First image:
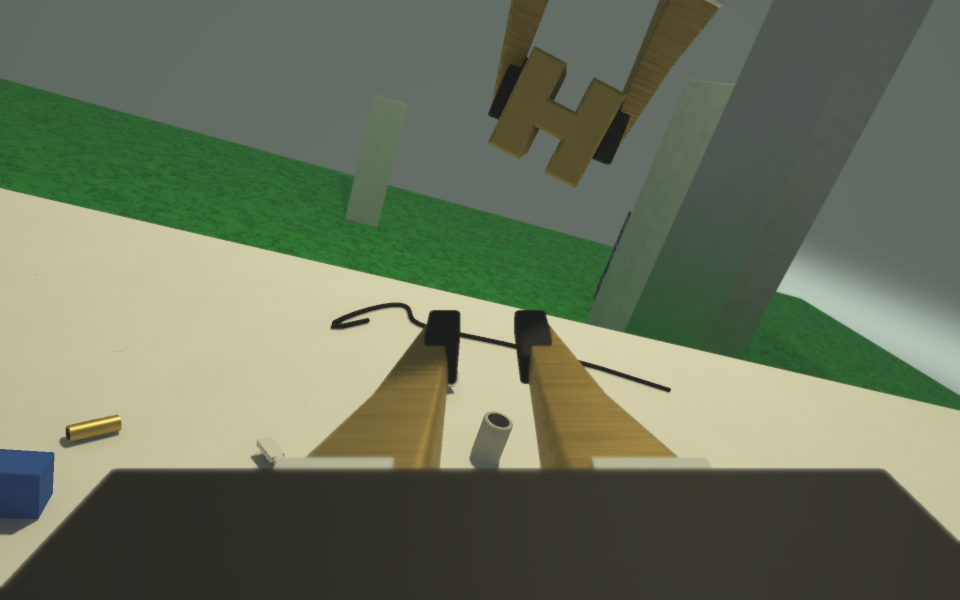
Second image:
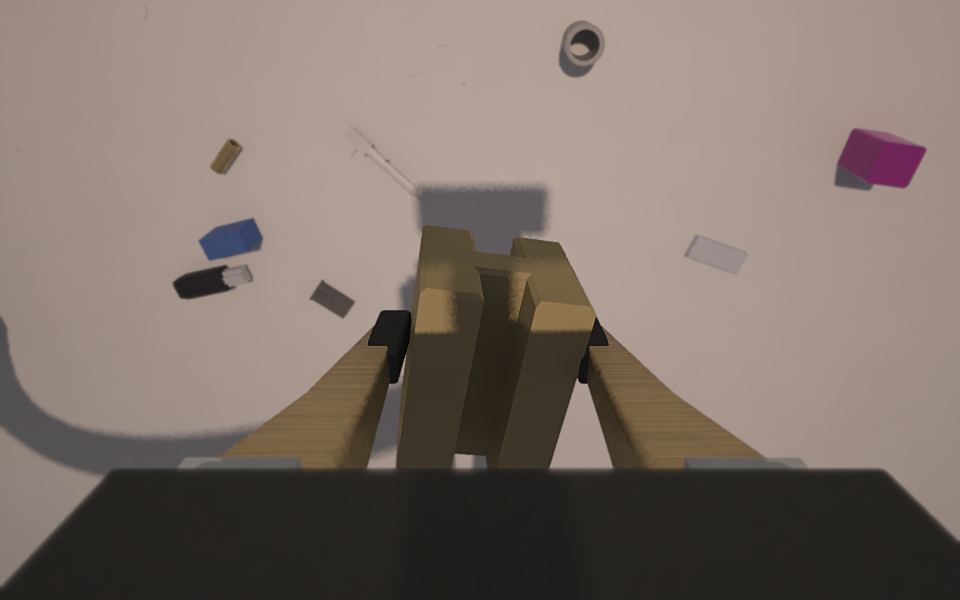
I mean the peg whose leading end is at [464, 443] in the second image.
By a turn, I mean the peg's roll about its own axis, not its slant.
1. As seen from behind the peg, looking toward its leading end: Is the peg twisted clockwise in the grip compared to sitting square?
No
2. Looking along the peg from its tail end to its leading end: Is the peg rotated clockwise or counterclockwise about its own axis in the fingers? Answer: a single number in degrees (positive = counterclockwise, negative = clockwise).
4.5
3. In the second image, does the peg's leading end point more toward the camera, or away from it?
Away
